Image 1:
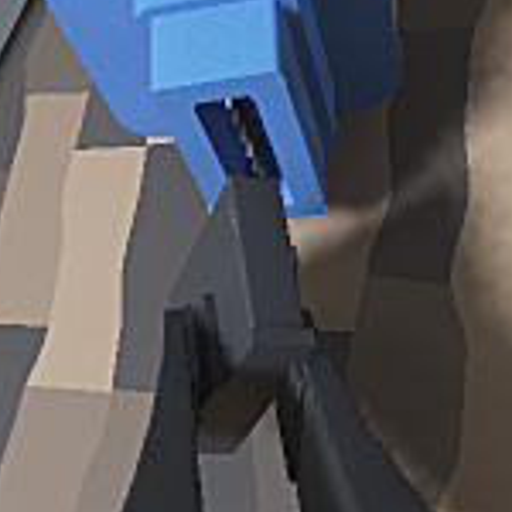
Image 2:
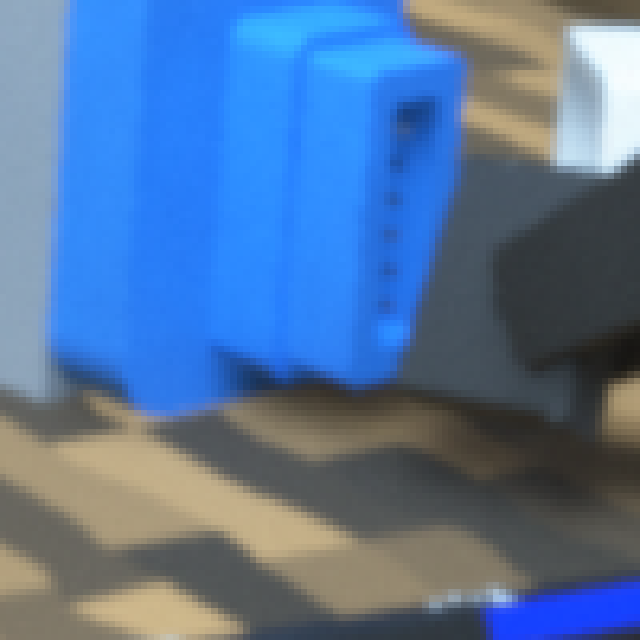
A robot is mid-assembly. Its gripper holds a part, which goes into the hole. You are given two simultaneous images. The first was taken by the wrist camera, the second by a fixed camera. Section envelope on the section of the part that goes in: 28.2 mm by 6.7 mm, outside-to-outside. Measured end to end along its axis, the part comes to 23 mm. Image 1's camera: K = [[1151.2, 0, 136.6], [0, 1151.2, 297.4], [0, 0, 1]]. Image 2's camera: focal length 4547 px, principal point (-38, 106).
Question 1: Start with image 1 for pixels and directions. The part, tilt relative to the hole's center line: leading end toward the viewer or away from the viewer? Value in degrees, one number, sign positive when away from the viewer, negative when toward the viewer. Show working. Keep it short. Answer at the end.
If it were straight, the part would be seen about 64° from end-on
It's seen about 57° from end-on
Its tail end leans 64 - 57 = 7° toward the viewer, so its leading end points away from the viewer
So: 7
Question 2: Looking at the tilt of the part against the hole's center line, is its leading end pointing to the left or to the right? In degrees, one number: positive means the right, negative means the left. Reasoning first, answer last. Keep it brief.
Leading end at (220, 241)
20 mm back along its center line: (239, 379)
If it were straight, that would be at (223, 388)
The difference has a component of 16.2 px to the right
At about 8.26 px/mm, that's 16.2 / 8.26 = 2.0 mm
Its tail end leans asin(2.0 / 20) = 6° that way, so its leading end points to the left
So: -6
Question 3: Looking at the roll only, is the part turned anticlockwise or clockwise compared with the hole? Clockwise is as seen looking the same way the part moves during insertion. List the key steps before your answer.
Across its leading end, its midline runs from (195, 239) to (244, 242)
Matched to the hole, that would run from (195, 246) to (245, 235)
So it's rolled about 31° clockwise
So: Clockwise
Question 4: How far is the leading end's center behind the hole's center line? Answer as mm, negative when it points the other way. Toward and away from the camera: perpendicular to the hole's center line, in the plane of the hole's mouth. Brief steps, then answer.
Image 1: leading end at (220, 241), hole at (247, 158)
Image 2: leading end at (441, 278), hole at (407, 222)
Let g be the gap along the axis, d the offset away from image 1's camera, and s the offset to the right in image 1
s ≈ -3.7 mm
In image 1 it looks 10.5 mm out along the axis: 0.87 g + 0.49 d + 0.01 s = 10.5
In image 2 it looks 4.7 mm across the axis (down is positive): 0.99 d - 0.15 s = 4.7
Solving: g = 9.8 mm, d = 4.2 mm
So: 4.2
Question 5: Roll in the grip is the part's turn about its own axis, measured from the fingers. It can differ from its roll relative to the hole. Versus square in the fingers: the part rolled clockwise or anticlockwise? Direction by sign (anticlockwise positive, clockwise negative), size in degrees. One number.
-13
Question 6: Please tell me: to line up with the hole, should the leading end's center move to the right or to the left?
Right
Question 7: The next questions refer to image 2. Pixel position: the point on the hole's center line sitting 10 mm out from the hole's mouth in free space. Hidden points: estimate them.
(473, 244)
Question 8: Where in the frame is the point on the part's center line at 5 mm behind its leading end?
(478, 284)
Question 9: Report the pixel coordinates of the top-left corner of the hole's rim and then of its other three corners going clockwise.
(395, 104), (439, 96), (419, 337), (375, 348)
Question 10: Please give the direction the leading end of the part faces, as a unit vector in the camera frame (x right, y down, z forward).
[-0.76, -0.11, 0.65]
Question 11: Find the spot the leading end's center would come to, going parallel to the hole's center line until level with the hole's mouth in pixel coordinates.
(378, 256)
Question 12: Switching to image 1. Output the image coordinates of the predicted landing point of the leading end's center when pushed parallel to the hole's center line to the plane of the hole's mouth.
(218, 175)
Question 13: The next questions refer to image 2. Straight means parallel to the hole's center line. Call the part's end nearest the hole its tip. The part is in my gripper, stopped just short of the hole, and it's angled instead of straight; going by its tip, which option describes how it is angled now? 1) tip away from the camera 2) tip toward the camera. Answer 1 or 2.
2
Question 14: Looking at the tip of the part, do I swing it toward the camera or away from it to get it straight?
Away
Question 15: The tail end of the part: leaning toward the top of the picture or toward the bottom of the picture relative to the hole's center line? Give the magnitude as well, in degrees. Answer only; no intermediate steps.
Up, 8 deg
